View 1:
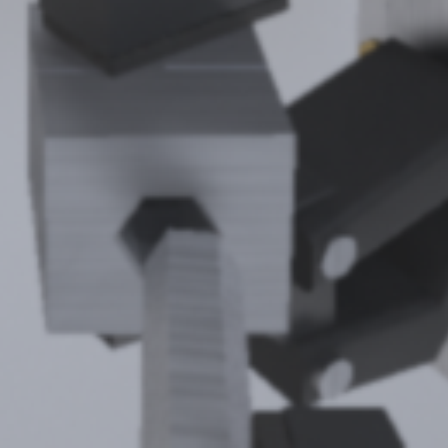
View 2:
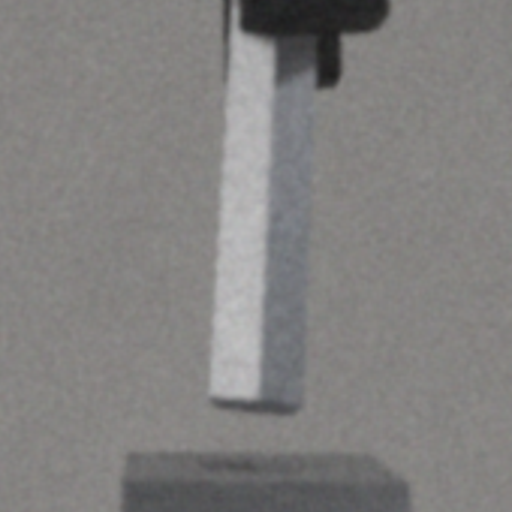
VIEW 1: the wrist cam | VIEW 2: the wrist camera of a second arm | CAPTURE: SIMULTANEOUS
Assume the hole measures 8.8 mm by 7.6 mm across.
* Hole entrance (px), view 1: [168, 236]
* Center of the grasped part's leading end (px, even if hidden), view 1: [191, 266]
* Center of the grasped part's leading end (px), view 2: [254, 410]
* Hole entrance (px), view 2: [255, 465]
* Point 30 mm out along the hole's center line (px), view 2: [241, 80]
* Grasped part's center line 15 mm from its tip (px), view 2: [264, 216]
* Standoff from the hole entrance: 0.42 cm
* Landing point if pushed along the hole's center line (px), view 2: [256, 467]
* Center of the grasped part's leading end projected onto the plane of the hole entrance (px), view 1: [184, 236]

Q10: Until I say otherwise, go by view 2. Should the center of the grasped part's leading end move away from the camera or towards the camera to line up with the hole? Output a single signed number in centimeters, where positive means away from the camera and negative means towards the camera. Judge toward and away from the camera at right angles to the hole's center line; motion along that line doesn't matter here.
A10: 0.14

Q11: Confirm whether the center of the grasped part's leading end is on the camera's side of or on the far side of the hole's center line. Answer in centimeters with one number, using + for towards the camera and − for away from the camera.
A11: 0.14

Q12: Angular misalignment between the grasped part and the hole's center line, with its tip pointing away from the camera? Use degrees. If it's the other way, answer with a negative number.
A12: -8

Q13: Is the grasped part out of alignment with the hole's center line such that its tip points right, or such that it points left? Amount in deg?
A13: 5° left
